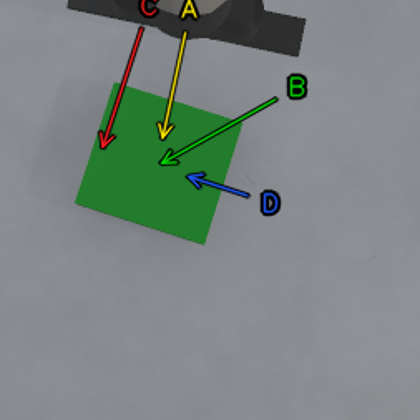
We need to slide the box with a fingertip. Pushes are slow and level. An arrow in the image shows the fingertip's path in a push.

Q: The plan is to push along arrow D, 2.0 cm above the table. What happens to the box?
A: It slides along with almost no turn.
